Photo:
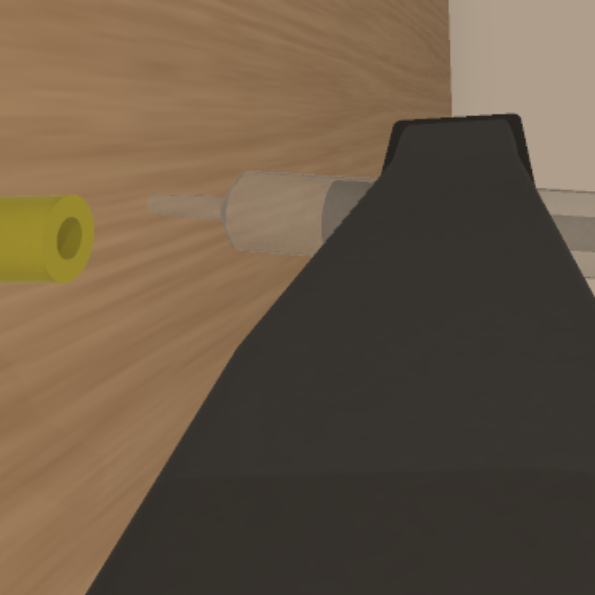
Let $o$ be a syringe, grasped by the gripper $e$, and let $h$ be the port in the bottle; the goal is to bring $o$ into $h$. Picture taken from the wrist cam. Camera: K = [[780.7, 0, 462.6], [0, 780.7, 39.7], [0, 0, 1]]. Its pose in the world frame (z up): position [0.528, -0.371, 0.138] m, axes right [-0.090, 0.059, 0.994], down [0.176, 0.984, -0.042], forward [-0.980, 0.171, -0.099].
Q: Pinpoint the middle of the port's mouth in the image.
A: (69, 238)
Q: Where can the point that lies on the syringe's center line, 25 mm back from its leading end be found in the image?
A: (306, 214)
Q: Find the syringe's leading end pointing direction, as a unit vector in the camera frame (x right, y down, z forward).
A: [-0.98, -0.02, 0.20]
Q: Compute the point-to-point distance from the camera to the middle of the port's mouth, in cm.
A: 13.5 cm
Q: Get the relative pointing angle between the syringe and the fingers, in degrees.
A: 79
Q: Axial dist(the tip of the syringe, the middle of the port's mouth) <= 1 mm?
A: no
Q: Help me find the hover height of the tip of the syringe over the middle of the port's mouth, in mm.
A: 12.0
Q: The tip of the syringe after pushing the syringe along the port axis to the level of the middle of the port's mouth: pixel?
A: (78, 205)
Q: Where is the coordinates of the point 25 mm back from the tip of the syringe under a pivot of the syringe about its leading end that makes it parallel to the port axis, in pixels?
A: (312, 200)
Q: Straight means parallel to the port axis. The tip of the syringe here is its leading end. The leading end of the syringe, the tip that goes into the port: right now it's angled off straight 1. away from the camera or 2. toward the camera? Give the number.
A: 1
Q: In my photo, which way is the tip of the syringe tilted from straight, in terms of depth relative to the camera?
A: Away from the camera
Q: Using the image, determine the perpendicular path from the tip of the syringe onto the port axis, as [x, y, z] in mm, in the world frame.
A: [3.2, 3.9, 0.0]
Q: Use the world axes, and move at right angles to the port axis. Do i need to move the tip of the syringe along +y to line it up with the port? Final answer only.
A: yes
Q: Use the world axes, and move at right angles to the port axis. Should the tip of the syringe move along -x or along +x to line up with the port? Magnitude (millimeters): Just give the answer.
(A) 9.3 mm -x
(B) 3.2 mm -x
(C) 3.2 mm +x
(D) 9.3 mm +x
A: C
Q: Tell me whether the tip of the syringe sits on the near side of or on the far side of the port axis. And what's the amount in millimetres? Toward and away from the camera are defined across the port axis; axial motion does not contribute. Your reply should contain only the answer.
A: 1.5 mm to the far side
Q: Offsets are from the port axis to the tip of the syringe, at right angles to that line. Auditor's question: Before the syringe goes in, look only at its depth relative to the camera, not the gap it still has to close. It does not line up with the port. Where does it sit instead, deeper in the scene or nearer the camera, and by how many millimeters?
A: Deeper in the scene, 1.5 mm
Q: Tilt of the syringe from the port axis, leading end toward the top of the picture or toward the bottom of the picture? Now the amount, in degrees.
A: 5 degrees up
